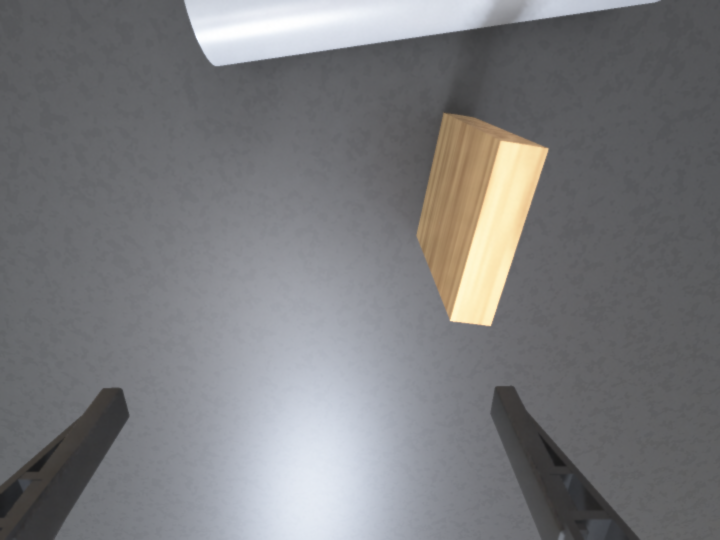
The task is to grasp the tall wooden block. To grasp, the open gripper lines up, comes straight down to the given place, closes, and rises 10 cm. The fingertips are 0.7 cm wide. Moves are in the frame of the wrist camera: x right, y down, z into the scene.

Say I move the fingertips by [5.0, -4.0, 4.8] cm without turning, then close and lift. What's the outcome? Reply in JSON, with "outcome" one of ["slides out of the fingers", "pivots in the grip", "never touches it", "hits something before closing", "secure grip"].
{"outcome": "secure grip"}
